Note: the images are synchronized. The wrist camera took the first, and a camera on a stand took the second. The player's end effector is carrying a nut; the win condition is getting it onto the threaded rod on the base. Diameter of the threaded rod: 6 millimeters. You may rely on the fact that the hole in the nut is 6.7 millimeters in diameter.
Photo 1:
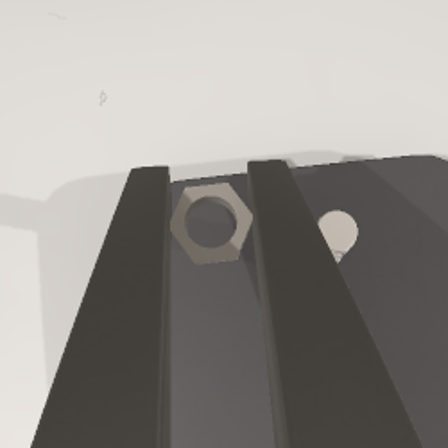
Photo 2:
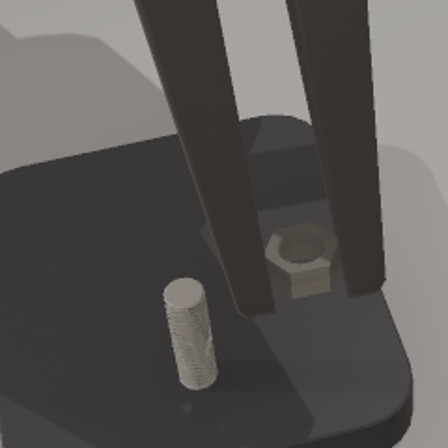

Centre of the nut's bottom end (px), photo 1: (212, 227)
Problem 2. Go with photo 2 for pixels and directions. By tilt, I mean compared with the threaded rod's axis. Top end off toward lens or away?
away
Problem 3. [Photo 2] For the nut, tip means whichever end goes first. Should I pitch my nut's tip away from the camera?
Yes.
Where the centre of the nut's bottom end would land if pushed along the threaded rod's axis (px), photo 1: (212, 228)
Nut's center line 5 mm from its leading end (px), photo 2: (301, 248)
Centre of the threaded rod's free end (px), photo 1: (337, 230)
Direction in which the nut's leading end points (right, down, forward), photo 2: [0.05, 0.75, 0.66]
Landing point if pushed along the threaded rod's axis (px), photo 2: (303, 277)
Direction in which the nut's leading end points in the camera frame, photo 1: [0.06, 0.13, 0.99]
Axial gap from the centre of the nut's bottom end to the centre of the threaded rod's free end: 1 mm
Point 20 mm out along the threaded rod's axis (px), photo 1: (366, 186)
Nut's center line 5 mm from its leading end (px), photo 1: (210, 221)
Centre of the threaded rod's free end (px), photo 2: (183, 292)
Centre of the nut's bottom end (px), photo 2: (303, 274)
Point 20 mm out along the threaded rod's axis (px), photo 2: (166, 193)
